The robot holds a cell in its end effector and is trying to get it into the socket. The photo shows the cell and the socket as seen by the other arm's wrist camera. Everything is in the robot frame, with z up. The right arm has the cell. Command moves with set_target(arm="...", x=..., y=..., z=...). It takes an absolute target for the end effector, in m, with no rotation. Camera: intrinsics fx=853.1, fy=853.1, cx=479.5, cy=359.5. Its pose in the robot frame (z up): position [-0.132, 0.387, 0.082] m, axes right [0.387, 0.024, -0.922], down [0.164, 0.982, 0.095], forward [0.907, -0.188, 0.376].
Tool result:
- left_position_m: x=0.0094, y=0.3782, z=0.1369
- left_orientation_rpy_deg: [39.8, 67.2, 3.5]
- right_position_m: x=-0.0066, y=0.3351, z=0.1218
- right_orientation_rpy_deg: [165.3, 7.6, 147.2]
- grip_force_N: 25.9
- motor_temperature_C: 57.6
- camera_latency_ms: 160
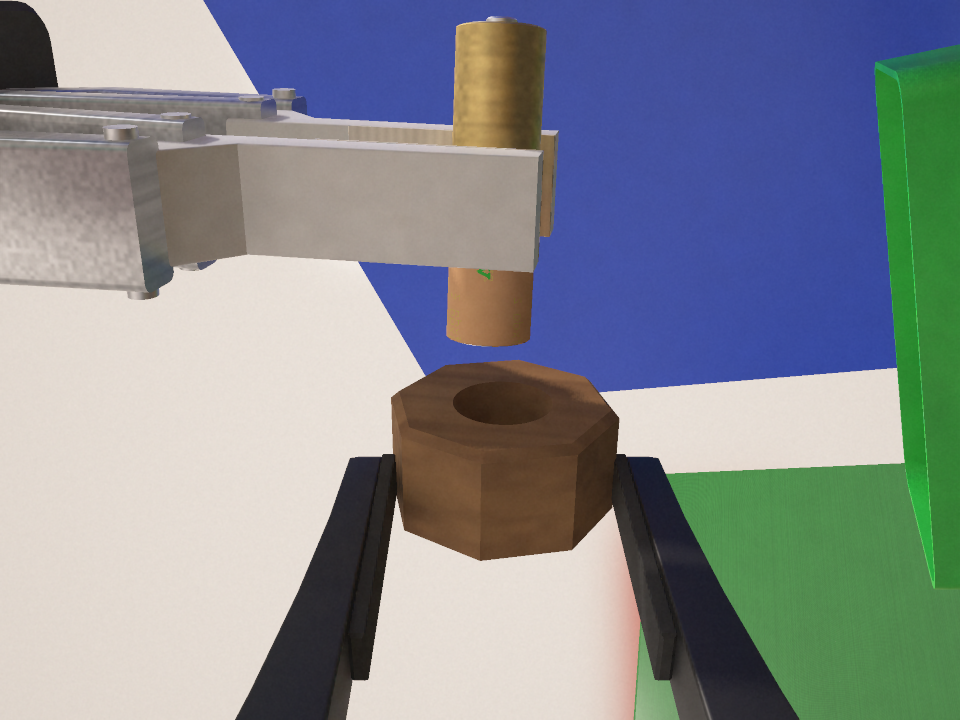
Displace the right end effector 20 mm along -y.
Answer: set_target(arm="right", x=-0.0066, y=0.3151, z=0.1218)
